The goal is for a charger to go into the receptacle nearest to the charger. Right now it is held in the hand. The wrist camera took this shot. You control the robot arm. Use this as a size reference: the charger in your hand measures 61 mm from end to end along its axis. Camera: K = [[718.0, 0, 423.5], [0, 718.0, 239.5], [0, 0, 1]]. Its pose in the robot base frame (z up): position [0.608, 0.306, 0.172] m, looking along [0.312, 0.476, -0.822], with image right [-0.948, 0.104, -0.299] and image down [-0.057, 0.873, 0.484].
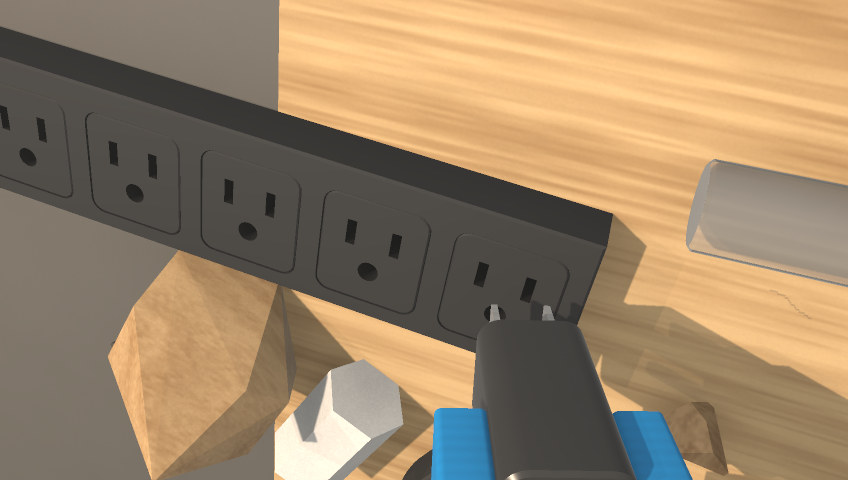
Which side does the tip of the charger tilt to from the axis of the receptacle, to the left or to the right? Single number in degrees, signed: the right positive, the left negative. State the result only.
-17
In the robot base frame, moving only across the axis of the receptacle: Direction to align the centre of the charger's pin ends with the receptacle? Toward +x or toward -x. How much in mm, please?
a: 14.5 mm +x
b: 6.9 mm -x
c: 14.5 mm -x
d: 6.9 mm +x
d
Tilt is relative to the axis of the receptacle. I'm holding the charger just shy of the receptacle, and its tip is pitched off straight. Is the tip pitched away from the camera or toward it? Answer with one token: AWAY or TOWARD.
AWAY
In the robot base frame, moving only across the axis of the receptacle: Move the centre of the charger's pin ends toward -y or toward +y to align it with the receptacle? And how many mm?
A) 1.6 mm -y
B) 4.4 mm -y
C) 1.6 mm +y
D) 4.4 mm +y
A
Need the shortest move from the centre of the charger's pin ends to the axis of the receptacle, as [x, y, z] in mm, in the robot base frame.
[6.9, -1.6, 0.0]
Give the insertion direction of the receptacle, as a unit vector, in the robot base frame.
[0.00, 0.00, -1.00]
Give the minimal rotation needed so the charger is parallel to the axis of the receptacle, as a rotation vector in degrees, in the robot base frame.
[-2, 18, 0]
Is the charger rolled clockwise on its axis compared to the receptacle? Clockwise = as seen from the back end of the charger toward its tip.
No
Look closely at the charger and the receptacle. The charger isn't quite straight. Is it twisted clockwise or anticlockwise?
anticlockwise
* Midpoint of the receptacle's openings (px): [500, 297]
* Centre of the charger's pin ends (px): [517, 333]
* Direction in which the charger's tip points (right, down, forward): [-0.01, -0.44, 0.90]
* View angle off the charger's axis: 35°
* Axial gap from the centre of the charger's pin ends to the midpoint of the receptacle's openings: 12.4 mm
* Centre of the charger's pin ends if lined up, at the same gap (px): [489, 325]
